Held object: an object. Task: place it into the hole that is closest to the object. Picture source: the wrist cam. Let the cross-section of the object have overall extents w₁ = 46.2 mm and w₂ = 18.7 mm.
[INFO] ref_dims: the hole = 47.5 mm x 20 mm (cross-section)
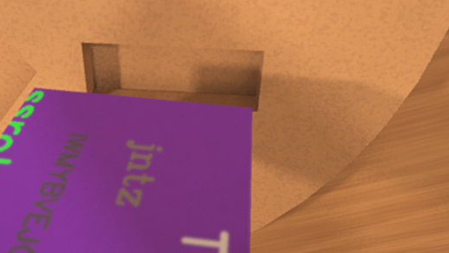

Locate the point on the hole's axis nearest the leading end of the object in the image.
(162, 144)
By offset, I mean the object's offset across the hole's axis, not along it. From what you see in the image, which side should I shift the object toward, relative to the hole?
The right
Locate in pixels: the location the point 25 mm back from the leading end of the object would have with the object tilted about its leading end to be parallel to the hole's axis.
(120, 233)
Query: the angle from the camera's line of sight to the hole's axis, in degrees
37°
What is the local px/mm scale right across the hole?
3.7
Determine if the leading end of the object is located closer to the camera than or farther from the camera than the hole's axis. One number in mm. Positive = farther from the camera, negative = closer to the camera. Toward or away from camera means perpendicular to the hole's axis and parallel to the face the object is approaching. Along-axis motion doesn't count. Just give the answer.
-2.7
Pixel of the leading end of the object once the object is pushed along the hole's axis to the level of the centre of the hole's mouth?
(156, 66)
